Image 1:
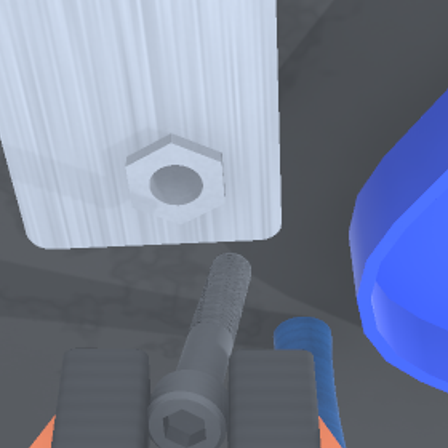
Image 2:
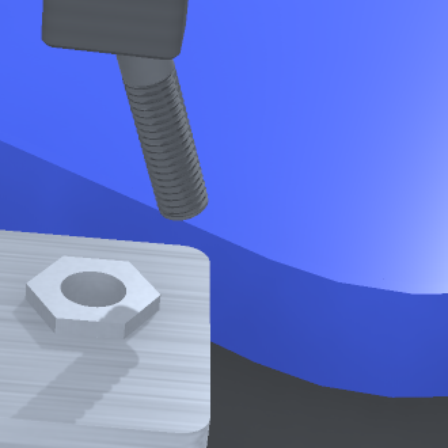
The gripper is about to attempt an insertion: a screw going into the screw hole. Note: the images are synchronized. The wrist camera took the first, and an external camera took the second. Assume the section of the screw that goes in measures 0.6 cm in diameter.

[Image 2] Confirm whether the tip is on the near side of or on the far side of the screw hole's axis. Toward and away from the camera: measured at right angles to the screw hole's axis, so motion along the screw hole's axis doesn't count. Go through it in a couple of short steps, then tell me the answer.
Image 2: tip at (183, 205), screw hole at (93, 289)
Image 1: tip at (231, 269), screw hole at (176, 185)
Let g be the gap along the axis, d the offset away from image 2's camera, and s the offset to the right in image 2
s ≈ 9.3 mm
In image 2 it looks 10.4 mm out along the axis: 0.85 g + 0.53 d - 0.01 s = 10.4
In image 1 it looks 8.3 mm across the axis (right is positive): 0.99 d + 0.1 s = 8.3
Solving: g = 7.7 mm, d = 7.4 mm
=> far side
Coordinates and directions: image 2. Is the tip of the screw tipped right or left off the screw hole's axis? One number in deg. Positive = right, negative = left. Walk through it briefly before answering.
Tip at (183, 205)
10 mm back along its center line: (165, 135)
If it were straight, that would be at (192, 127)
The difference has a component of 26.5 px left
At about 9.0 px/mm, that's 26.5 / 9.0 = 2.9 mm
Its tail end leans asin(2.9 / 10) = 17° that way, so its tip points right
=> 17
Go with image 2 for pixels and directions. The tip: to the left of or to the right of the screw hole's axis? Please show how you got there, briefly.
Tip at (183, 205), screw hole at (93, 289)
Gap along the axis ≈ 7.7 mm
Pushed straight in, it lands at (177, 263)
Its miss has a component of 81.1 px right
Scale that way ≈ 8.69 px/mm
Offset = 81.1 / 8.69 = 9.3 mm
=> right
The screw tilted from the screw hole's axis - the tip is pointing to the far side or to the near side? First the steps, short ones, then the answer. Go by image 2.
If it were straight, the screw would be seen about 61° from end-on
It's seen about 53° from end-on
Its tail end leans 61 - 53 = 8° to the near side, so its tip points to the far side
=> far side
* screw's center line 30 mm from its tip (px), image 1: (194, 394)
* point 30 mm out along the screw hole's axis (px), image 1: (169, 351)
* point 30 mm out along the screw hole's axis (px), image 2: (113, 47)
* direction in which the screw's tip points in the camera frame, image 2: [0.24, 0.72, 0.65]
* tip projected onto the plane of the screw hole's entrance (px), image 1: (230, 231)
